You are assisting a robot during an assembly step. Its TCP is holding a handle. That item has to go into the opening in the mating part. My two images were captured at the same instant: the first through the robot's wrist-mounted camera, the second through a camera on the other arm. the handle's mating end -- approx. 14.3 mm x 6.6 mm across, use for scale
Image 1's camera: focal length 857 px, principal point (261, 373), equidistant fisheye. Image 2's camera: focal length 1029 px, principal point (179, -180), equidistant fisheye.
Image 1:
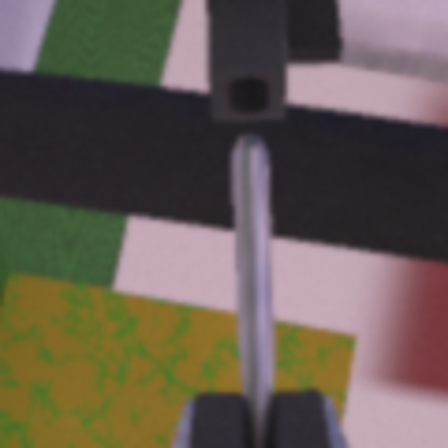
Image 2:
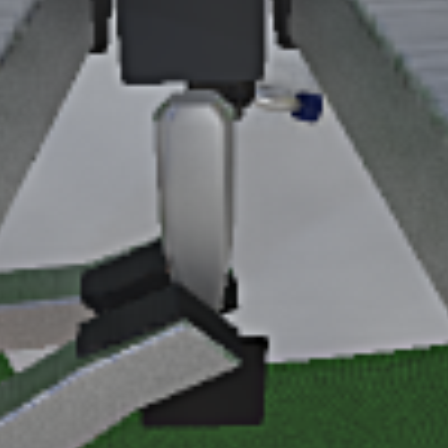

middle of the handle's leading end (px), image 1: (249, 143)
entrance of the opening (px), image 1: (248, 96)
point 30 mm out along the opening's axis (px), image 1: (252, 236)
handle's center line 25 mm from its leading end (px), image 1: (253, 265)
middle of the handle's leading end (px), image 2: (193, 98)
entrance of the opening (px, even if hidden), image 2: (192, 52)
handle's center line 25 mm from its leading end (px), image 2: (196, 193)
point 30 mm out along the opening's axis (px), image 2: (195, 173)
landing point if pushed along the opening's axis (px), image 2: (192, 52)
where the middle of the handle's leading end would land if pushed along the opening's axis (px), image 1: (248, 96)

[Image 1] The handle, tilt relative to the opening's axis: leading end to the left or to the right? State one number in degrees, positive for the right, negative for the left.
0

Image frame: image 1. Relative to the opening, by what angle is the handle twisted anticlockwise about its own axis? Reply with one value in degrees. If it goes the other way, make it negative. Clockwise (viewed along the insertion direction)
0

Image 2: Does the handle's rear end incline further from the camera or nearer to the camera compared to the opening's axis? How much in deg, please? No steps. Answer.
0°
